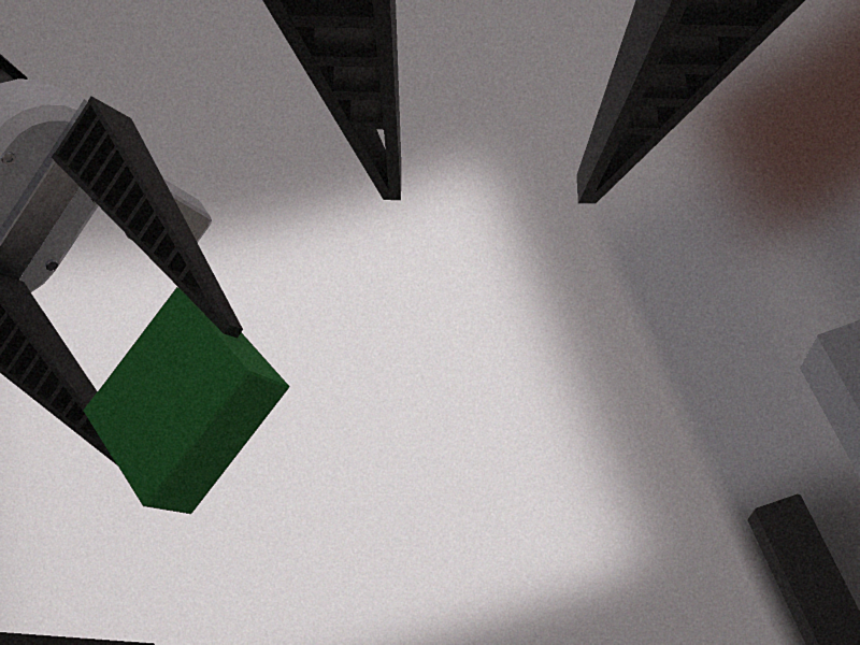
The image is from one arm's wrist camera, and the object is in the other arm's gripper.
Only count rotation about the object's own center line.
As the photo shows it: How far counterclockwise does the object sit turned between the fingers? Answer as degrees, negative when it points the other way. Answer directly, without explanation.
-3

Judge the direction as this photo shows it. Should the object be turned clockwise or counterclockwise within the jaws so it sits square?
Counterclockwise
